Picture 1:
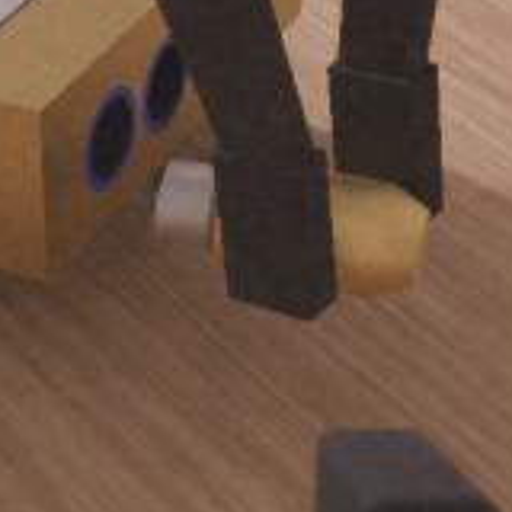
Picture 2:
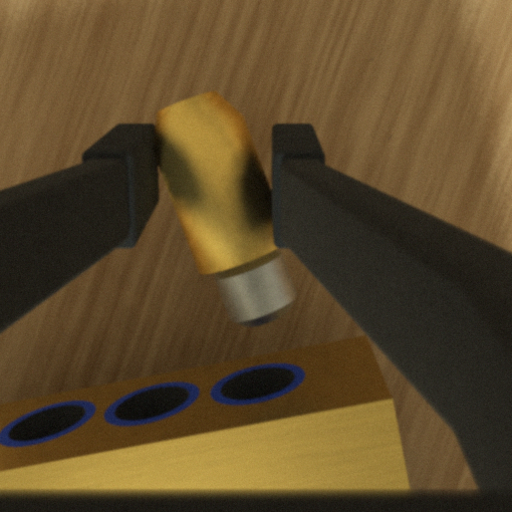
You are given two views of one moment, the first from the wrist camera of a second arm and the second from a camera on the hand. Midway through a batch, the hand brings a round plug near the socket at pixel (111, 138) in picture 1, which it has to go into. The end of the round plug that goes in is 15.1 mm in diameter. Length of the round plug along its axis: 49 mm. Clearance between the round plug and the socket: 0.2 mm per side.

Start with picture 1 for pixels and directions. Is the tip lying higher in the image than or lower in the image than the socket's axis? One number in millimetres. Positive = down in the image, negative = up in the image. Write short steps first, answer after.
Tip at (155, 197), socket at (111, 138)
Gap along the axis ≈ 11.2 mm
Pushed straight in, it lands at (101, 182)
Its miss has a component of 44.4 px down in the image
Scale that way ≈ 5.59 px/mm
Offset = 44.4 / 5.59 = 7.9 mm
=> +7.9
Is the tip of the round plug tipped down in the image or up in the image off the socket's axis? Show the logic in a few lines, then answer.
Tip at (155, 197)
30 mm back along its center line: (317, 229)
If it were straight, that would be at (308, 240)
The difference has a component of 13.3 px up in the image
At about 5.8 px/mm, that's 13.3 / 5.8 = 2.3 mm
Its back end leans asin(2.3 / 30) = 4° that way, so its tip points down in the image
=> Down
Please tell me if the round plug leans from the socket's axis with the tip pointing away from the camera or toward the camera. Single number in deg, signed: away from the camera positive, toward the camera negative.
-8
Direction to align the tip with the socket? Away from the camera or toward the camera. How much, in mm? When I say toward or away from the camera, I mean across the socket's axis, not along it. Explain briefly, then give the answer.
Picture 1: tip at (155, 197), socket at (111, 138)
Picture 2: tip at (267, 316), socket at (257, 383)
Let g be the gap along the axis, d the offset away from picture 1's camera, and s the offset downward in picture 1
s ≈ 7.9 mm
In picture 1 it looks 10.4 mm out along the axis: 0.91 g + 0.41 d - 0.01 s = 10.4
In picture 2 it looks 4.8 mm across the axis (right is positive): -0.75 d + 0.66 s = 4.8
Solving: g = 11.3 mm, d = 0.6 mm
=> 0.6 mm toward
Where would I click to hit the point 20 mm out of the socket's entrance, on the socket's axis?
(210, 165)
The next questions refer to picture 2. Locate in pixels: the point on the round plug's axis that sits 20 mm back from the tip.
(234, 228)
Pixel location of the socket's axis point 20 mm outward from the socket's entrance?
(238, 287)
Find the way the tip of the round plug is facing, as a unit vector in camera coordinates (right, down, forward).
[0.35, 0.94, 0.03]
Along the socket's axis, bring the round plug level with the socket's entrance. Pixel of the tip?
(277, 367)
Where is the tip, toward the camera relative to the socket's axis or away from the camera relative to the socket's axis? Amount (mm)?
6.5 mm away
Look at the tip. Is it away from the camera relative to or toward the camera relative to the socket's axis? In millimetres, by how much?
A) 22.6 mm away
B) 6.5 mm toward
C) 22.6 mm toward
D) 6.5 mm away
D
